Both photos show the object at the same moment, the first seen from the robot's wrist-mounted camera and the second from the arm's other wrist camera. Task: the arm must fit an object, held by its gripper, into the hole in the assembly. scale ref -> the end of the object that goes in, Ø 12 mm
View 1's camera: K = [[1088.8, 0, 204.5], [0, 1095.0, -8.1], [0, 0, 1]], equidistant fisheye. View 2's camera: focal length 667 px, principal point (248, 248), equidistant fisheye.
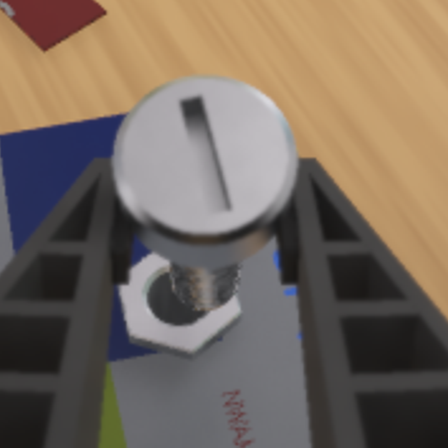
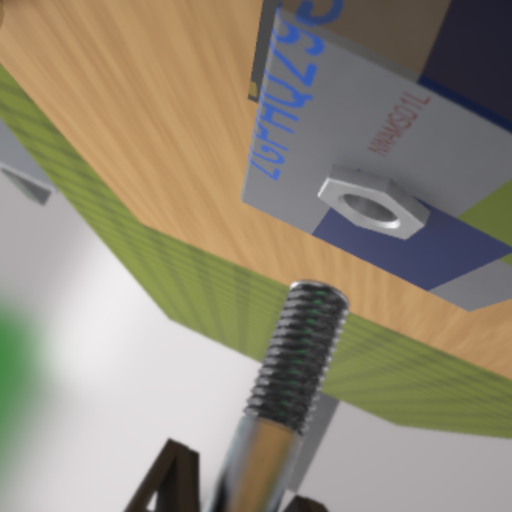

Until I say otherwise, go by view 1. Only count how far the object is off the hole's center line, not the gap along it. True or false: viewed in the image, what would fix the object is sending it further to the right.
False
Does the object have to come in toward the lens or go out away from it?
out
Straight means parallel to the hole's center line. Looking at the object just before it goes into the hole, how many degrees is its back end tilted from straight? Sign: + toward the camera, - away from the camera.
+14.3°
